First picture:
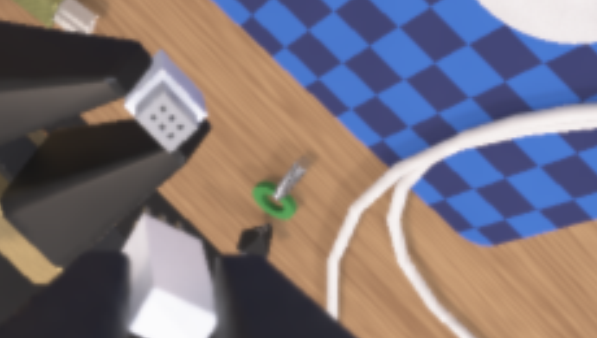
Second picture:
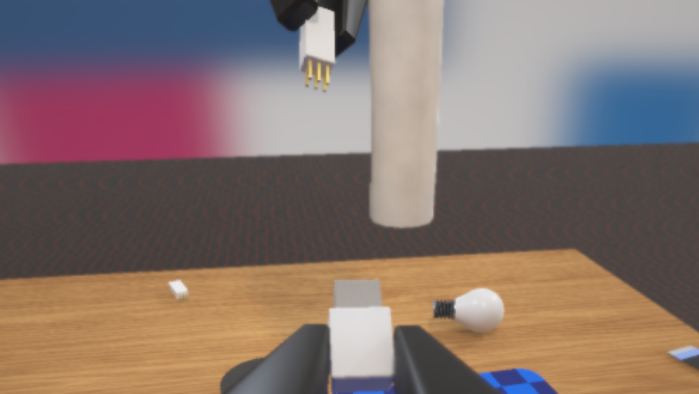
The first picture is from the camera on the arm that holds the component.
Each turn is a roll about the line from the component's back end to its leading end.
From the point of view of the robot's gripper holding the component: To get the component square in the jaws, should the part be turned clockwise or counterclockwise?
counterclockwise
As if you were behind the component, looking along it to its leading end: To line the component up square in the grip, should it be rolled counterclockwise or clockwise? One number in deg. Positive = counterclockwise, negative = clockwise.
27.4
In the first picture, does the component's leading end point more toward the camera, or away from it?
away
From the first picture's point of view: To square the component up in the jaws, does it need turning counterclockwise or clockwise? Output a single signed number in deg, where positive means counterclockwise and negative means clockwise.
27.4
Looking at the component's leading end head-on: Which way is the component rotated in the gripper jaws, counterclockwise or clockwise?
counterclockwise
